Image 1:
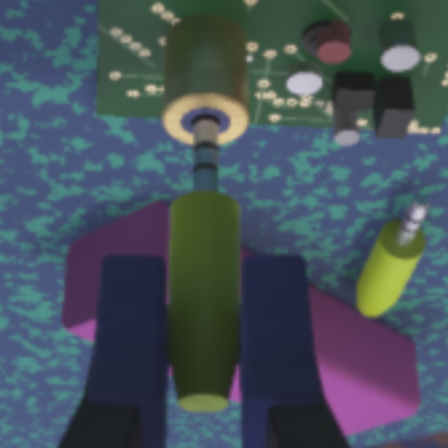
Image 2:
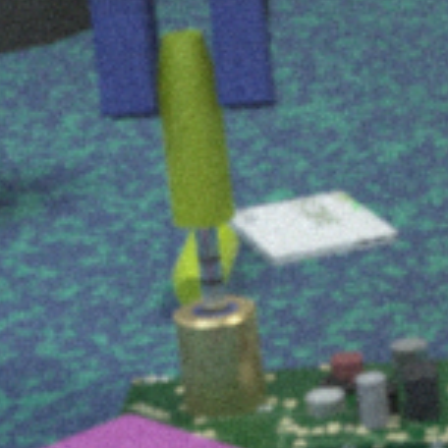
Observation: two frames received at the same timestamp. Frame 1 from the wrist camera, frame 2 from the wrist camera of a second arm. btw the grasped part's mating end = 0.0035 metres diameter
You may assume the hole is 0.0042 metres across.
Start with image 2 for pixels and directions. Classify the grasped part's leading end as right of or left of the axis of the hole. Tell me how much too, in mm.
0.0 mm
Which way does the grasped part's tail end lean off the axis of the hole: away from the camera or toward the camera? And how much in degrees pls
0°
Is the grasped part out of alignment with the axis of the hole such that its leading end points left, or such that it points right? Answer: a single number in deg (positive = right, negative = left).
0
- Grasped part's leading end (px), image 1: [206, 124]
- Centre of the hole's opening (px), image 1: [205, 122]
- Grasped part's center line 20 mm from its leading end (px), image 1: [204, 247]
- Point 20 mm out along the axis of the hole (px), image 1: [205, 245]
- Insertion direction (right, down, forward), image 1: [0.00, -0.76, 0.65]
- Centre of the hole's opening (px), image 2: [215, 309]
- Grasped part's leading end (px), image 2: [215, 308]
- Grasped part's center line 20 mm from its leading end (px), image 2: [199, 180]
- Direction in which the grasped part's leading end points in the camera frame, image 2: [0.08, 0.95, 0.29]
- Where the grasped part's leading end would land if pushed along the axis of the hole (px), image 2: [215, 309]
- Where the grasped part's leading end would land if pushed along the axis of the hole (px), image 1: [206, 123]
